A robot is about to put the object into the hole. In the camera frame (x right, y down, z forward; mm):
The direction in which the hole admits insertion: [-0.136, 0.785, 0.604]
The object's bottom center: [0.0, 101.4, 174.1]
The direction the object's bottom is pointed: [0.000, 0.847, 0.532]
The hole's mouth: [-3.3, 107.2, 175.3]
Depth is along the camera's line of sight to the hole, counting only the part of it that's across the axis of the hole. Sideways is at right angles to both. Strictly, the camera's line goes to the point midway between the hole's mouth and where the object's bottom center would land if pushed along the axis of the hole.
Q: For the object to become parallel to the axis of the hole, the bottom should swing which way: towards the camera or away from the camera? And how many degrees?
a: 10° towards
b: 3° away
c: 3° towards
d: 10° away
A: b
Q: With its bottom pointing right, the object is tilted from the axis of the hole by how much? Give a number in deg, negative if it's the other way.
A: +9
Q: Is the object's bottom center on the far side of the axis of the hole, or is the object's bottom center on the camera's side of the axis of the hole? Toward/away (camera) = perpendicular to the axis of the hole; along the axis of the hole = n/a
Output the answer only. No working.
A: far side
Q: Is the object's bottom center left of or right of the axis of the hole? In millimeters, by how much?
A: 2 mm right
